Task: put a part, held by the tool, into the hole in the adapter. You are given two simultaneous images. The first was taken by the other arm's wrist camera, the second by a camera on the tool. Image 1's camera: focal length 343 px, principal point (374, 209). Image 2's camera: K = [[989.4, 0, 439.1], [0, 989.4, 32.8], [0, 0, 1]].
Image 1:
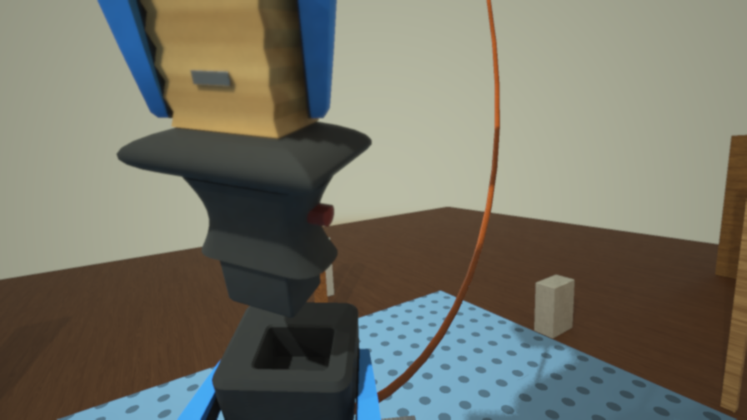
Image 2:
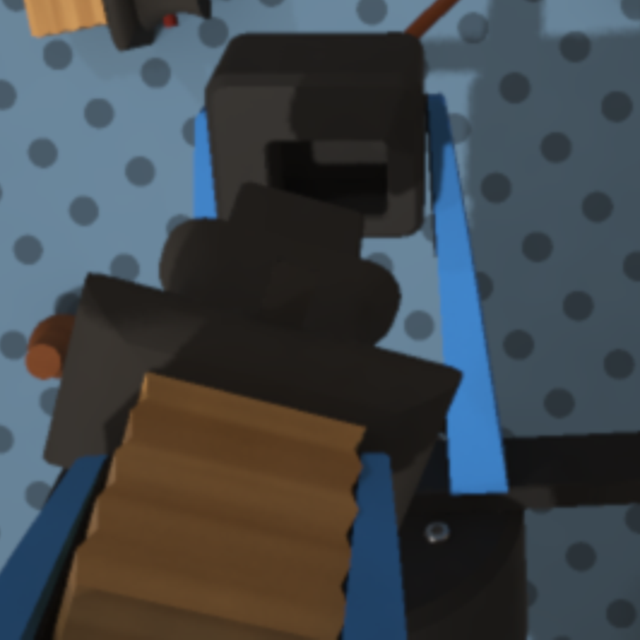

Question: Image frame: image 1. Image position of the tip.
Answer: (276, 291)
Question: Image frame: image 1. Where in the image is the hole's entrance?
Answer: (296, 345)
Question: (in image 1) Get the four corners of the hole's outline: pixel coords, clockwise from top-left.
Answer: (268, 325), (335, 326), (327, 369), (251, 367)
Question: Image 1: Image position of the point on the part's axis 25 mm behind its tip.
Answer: (262, 209)
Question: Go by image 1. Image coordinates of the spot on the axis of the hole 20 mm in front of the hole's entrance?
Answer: (288, 292)
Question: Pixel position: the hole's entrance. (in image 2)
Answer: (328, 180)
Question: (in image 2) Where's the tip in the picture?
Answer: (293, 232)
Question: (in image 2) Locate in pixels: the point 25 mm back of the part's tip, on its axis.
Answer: (268, 335)
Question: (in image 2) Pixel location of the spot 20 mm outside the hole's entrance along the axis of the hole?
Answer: (315, 244)
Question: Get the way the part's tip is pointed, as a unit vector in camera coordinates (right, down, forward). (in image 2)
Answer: [0.00, -0.37, 0.93]
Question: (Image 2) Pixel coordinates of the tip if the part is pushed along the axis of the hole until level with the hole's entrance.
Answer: (307, 173)
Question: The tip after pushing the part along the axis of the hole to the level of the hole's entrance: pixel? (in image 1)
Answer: (285, 341)
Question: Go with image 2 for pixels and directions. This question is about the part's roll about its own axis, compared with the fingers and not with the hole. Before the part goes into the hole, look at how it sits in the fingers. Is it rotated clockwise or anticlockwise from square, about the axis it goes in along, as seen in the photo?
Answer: It's rotated clockwise from square.
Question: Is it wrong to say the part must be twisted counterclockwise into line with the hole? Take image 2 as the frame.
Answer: No
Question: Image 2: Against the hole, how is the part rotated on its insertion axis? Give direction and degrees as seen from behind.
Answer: Clockwise 19°
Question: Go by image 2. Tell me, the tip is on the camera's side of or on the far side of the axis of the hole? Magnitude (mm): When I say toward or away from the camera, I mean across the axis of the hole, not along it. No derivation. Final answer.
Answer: 1 mm to the camera's side
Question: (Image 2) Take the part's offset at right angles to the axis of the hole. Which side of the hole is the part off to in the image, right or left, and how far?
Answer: Left, 4 mm
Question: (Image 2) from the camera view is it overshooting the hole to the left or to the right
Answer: to the left
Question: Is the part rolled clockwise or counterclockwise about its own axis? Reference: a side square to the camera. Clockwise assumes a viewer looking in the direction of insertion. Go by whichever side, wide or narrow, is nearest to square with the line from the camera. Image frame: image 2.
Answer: clockwise
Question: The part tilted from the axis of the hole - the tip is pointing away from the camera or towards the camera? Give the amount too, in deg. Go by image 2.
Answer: 0°
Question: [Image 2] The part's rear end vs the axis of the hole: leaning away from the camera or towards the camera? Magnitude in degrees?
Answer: 0°
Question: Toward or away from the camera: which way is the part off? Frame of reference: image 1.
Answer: Away from the camera
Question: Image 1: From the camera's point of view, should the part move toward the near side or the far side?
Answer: Toward the near side.
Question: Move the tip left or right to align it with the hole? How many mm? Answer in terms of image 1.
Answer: 3 mm right
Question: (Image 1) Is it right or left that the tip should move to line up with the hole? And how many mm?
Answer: 3 mm right
